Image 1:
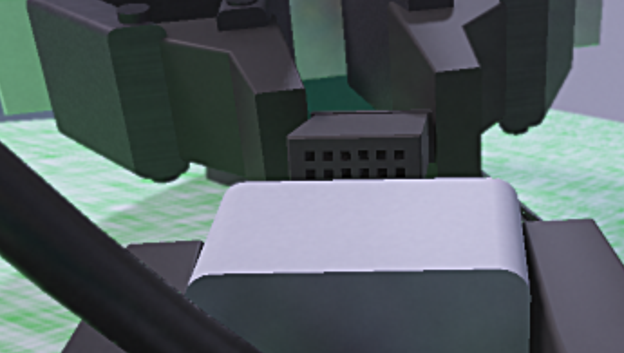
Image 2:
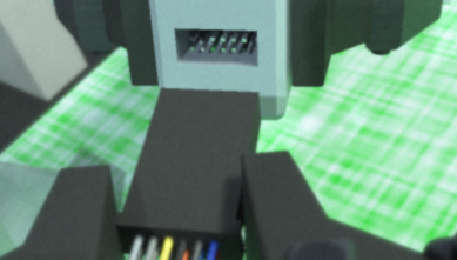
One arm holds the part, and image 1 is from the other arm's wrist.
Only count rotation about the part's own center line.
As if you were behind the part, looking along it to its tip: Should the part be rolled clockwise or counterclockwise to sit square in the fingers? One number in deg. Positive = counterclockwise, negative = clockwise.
-5
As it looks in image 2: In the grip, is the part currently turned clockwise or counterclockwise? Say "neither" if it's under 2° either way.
counterclockwise
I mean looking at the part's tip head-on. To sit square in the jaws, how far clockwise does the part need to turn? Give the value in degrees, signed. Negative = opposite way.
-5
